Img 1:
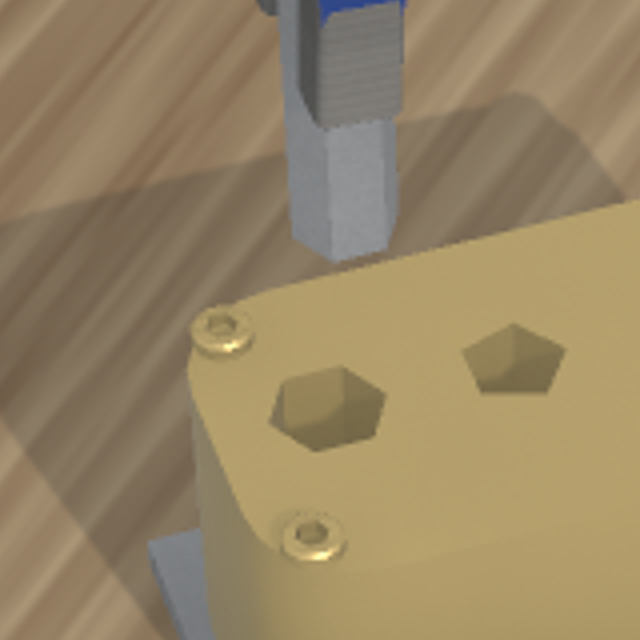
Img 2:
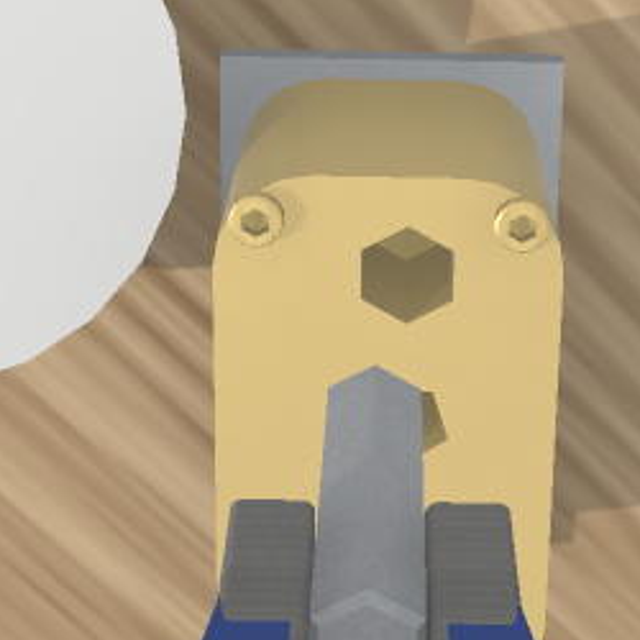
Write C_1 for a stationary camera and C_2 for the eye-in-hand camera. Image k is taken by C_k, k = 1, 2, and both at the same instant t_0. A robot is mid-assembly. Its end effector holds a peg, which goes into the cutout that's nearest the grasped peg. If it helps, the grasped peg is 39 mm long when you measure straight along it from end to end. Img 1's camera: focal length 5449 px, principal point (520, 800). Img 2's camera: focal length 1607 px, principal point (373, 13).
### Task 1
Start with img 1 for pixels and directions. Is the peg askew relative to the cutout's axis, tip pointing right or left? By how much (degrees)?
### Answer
0°
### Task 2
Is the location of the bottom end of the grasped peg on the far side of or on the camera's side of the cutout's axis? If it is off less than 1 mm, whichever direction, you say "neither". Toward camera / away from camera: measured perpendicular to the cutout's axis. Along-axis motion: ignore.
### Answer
camera's side
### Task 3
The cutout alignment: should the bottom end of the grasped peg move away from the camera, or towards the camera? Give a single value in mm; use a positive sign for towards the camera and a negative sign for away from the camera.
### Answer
-2.9
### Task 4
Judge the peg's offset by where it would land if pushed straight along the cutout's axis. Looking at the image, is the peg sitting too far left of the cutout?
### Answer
No
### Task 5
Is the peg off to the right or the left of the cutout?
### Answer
It's off to the right.
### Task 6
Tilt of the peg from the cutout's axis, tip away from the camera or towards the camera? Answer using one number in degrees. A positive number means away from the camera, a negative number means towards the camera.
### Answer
0
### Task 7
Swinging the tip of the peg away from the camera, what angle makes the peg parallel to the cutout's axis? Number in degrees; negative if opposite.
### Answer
0
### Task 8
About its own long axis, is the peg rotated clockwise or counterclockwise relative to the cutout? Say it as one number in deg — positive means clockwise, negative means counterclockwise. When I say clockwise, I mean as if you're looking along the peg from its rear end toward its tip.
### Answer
0
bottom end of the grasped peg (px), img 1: (345, 229)
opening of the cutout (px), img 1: (328, 408)
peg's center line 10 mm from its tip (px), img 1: (341, 157)
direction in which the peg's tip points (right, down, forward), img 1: [0.01, 0.65, 0.76]
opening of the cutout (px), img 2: (407, 275)
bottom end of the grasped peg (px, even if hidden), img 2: (374, 408)
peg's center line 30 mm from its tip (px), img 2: (369, 582)
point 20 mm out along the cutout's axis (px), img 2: (408, 353)
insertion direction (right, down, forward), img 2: [0.02, -0.28, 0.96]
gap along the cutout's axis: 28.5 mm
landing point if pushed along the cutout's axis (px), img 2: (378, 289)
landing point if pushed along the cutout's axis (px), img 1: (356, 427)
